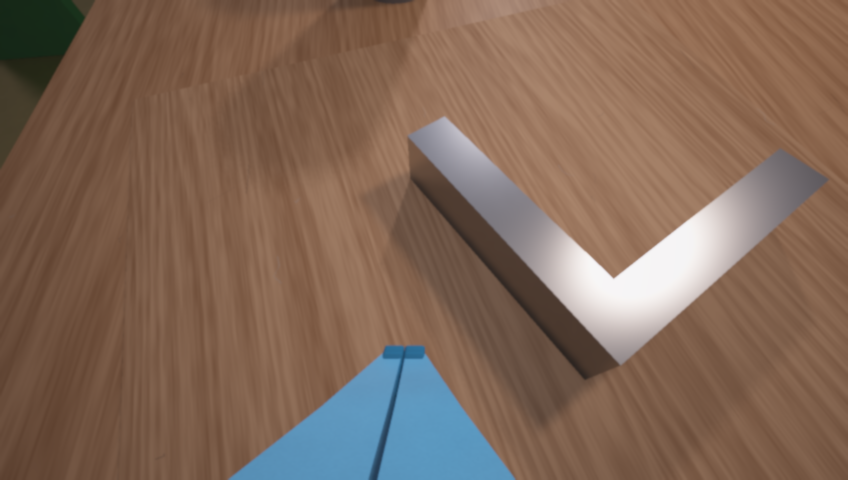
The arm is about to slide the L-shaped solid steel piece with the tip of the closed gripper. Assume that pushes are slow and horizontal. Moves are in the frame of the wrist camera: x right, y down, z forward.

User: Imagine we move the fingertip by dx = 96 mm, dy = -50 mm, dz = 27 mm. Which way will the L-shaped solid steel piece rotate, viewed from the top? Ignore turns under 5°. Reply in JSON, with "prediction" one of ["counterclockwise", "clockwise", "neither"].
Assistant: {"prediction": "neither"}

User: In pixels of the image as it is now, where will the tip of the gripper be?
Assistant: (606, 236)

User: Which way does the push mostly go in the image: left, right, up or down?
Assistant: right
